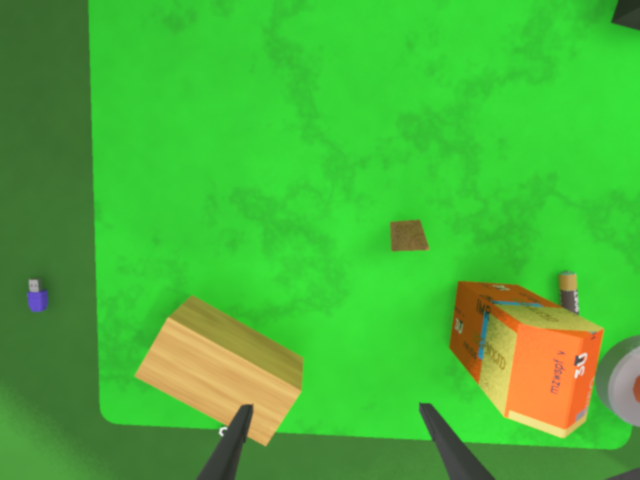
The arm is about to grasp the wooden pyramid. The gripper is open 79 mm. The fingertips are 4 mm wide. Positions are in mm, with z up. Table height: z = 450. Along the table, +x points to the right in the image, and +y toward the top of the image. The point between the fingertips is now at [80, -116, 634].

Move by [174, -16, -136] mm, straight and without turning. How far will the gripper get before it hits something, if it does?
About 115 mm

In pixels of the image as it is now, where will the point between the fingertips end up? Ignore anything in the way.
[531, 326]

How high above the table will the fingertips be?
48 mm

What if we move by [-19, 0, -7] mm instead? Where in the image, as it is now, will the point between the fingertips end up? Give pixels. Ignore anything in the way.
[297, 399]

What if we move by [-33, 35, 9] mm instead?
[262, 346]

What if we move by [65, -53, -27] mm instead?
[446, 463]

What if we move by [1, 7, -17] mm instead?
[336, 375]
